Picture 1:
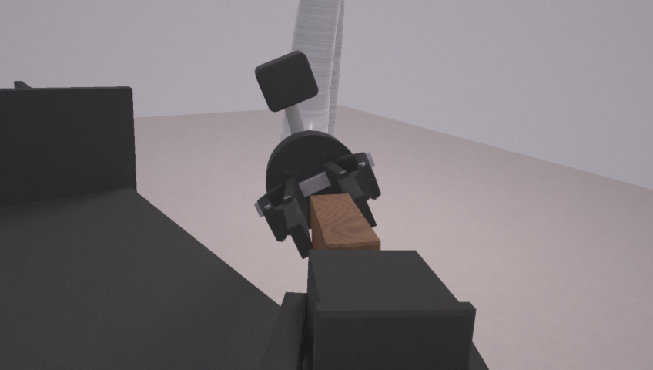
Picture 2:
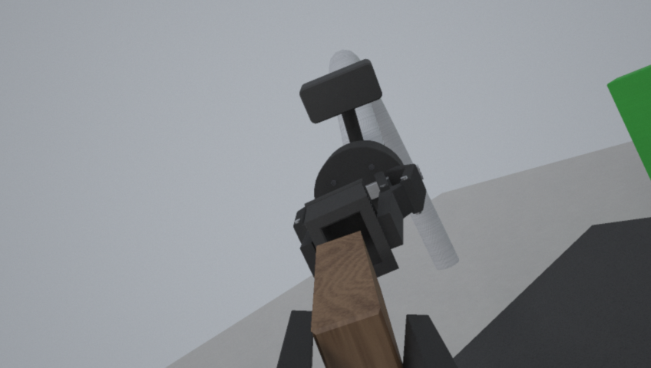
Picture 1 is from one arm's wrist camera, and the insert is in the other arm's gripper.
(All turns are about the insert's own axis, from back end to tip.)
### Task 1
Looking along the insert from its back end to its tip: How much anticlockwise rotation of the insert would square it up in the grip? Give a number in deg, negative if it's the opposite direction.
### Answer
-22
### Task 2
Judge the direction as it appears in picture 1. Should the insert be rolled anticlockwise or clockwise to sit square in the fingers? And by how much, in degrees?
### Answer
Anticlockwise, 22°
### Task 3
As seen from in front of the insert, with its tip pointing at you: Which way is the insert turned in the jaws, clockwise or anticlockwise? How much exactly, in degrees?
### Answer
Clockwise, 22°
